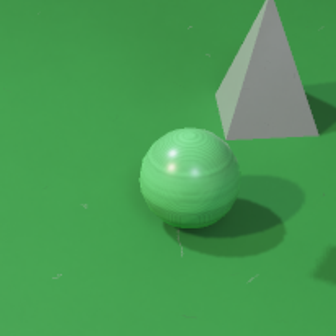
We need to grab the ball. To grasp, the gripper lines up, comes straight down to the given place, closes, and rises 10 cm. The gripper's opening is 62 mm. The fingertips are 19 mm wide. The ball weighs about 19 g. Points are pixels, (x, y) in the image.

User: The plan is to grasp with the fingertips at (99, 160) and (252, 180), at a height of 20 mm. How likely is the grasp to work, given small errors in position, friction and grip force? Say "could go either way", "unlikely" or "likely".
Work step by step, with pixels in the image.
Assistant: Way in: clear.
The fingers overlap it by 19 mm from their tips.
Width at the pads: 38 mm
Once gripped, the pads press on it about 5° from head-on.
Weight: about 19 g
Center of mass: (190, 178), 3 mm horizontally from the middle of where it's gripped
The pads can hold that.
Answer: likely
